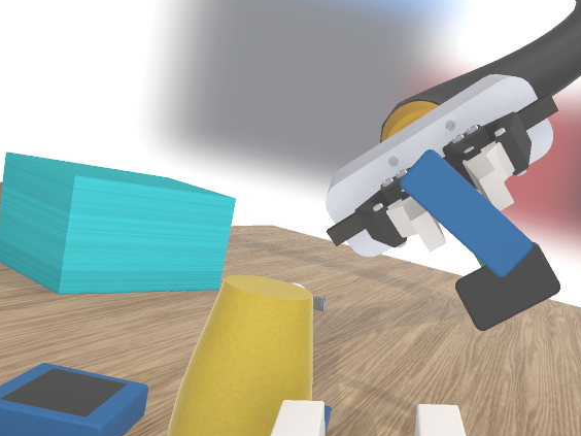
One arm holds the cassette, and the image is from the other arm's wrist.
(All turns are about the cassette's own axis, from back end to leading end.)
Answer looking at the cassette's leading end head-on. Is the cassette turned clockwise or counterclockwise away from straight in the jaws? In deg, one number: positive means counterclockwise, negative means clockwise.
17
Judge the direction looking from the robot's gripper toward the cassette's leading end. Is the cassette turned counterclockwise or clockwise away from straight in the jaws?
Clockwise
